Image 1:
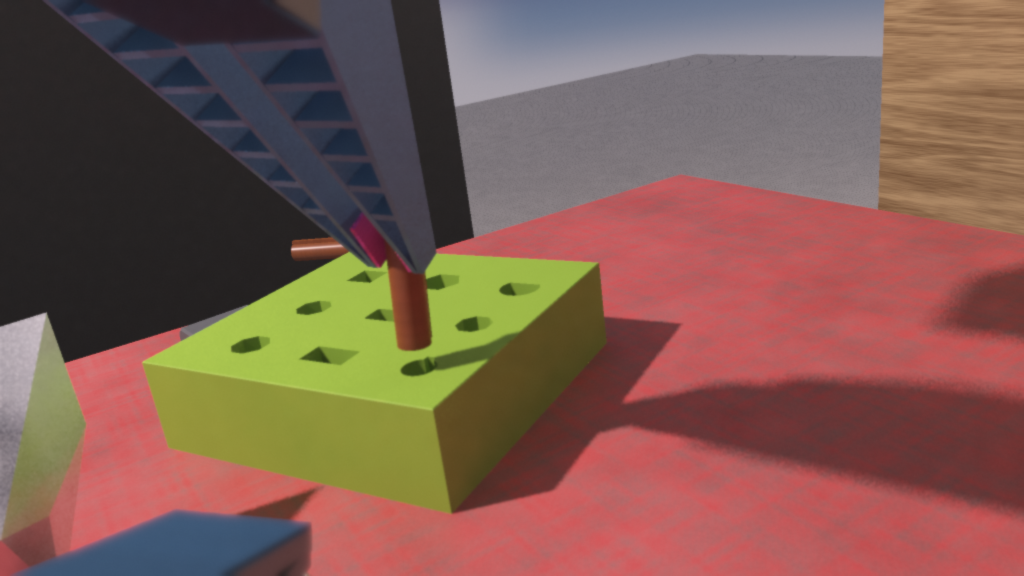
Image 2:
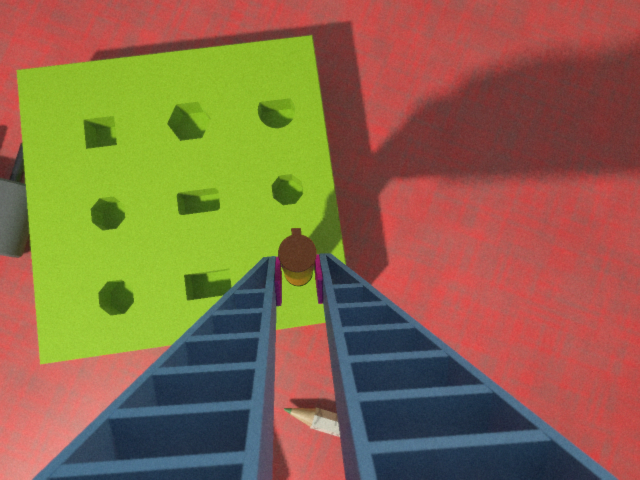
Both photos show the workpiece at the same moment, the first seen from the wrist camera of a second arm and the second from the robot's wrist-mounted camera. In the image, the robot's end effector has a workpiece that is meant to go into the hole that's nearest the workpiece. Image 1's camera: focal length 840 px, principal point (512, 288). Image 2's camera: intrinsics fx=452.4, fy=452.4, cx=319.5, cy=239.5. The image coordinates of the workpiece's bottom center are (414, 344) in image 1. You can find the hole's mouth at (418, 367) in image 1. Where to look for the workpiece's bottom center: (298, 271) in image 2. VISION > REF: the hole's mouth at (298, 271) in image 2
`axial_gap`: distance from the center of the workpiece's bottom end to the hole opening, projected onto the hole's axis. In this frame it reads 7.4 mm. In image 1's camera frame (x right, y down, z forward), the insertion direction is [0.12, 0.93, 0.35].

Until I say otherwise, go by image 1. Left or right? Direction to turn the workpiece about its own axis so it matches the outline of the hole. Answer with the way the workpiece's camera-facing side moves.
Right
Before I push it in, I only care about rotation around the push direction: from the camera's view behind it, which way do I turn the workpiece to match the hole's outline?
Counterclockwise
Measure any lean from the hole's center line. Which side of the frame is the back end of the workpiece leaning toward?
Right
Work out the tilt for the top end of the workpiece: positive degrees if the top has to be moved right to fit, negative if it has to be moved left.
-3°
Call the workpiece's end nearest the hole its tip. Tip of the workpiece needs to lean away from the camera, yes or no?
Yes
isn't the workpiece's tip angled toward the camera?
yes
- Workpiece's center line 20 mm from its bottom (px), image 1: (406, 278)
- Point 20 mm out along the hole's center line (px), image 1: (407, 304)
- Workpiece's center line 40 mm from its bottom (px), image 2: (297, 256)
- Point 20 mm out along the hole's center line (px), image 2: (297, 269)
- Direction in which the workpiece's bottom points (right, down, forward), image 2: [-0.04, 0.17, 0.98]
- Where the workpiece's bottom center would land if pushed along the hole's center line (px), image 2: (298, 272)
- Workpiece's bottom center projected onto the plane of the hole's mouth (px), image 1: (418, 367)
